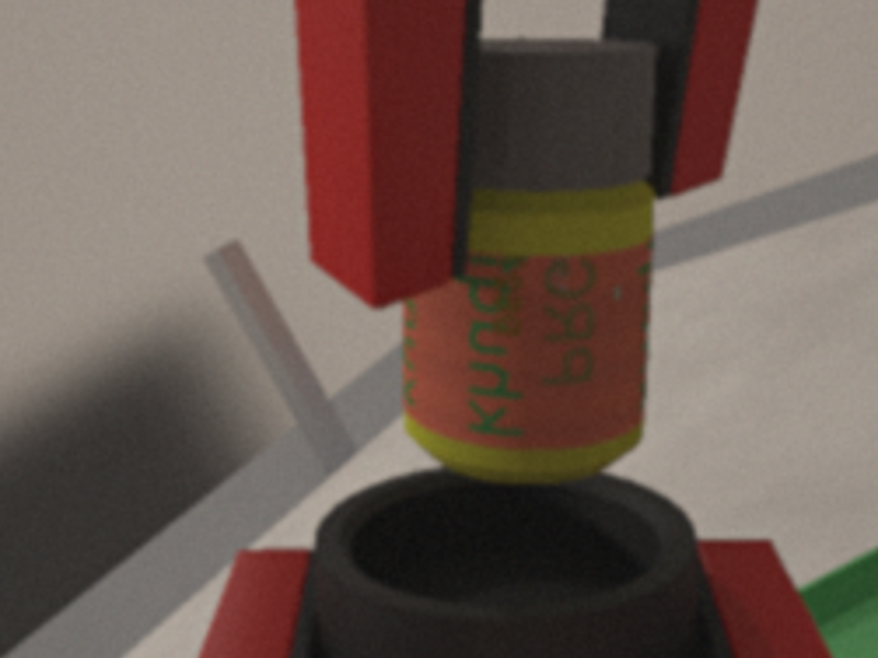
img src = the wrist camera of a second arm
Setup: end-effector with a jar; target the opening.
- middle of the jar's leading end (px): [522, 441]
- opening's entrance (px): [502, 527]
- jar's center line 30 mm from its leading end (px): [529, 147]
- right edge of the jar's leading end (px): [621, 444]
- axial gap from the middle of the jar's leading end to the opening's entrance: 9 mm
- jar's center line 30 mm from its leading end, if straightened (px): [513, 145]

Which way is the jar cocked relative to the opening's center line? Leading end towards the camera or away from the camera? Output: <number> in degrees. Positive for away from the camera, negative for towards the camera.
3

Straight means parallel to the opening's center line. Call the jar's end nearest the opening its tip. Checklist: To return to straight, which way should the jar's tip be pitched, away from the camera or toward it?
The tip should be pitched 3° toward the camera.

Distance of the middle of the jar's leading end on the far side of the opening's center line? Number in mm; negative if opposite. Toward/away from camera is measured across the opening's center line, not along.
0
